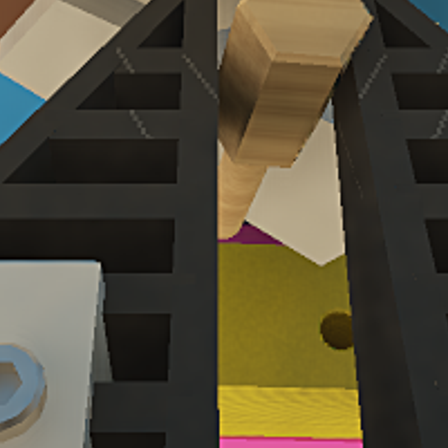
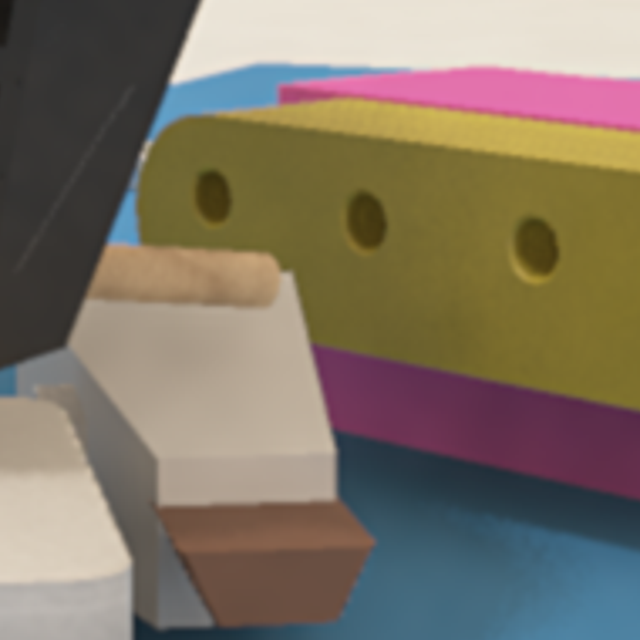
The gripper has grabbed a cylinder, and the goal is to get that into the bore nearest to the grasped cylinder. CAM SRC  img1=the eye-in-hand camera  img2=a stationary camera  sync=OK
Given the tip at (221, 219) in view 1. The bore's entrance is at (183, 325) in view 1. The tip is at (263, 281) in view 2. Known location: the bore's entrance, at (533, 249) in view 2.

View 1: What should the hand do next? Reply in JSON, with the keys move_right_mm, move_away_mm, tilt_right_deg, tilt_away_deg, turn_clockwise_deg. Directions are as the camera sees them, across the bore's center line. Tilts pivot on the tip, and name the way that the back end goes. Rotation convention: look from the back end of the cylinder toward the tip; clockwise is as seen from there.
{"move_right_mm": -3.3, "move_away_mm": -0.3, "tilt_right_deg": -5, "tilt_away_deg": 8, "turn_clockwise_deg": 0}
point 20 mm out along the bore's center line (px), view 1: (189, 258)
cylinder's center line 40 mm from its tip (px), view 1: (293, 41)
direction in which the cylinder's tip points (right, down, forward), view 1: [-0.14, 0.50, 0.86]
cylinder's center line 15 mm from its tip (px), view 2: (121, 273)
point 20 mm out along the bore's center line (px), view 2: (374, 273)
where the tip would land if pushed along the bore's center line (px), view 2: (506, 244)
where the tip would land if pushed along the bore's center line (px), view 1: (207, 325)

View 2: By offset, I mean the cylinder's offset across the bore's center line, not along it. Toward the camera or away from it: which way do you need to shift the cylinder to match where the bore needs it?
Toward
